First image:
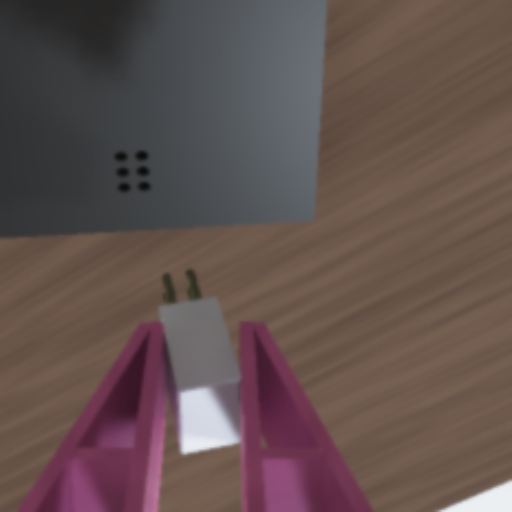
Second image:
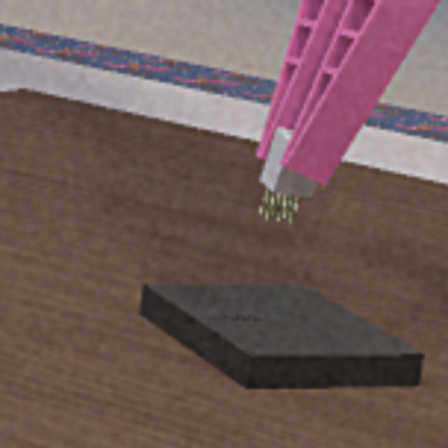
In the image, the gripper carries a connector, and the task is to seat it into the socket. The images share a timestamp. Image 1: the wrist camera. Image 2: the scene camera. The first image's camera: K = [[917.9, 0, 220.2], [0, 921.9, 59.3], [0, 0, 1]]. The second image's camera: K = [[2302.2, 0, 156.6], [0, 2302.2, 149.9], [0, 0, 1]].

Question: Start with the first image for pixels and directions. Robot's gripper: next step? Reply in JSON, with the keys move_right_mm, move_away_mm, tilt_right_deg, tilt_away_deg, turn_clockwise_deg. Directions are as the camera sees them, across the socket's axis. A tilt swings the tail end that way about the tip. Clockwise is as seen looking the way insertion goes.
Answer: {"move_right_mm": -7.2, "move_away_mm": 2.2, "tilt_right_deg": -9, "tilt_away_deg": 6, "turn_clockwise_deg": -1}

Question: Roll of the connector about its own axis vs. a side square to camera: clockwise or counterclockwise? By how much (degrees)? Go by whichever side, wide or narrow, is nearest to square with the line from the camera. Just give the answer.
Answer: Clockwise, 8.7 degrees
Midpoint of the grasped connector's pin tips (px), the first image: [179, 293]
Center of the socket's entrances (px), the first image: [132, 172]
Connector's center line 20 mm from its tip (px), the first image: [206, 400]
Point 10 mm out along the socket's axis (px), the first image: [131, 213]
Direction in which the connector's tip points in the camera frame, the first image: [-0.21, -0.46, 0.86]
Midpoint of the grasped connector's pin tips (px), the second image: [276, 217]
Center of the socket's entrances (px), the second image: [242, 318]
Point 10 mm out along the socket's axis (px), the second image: [247, 281]
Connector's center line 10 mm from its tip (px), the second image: [288, 182]
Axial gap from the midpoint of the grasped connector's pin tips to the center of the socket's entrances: 29.0 mm
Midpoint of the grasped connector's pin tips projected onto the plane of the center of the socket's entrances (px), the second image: [261, 326]
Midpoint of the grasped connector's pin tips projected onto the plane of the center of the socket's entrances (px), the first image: [174, 162]
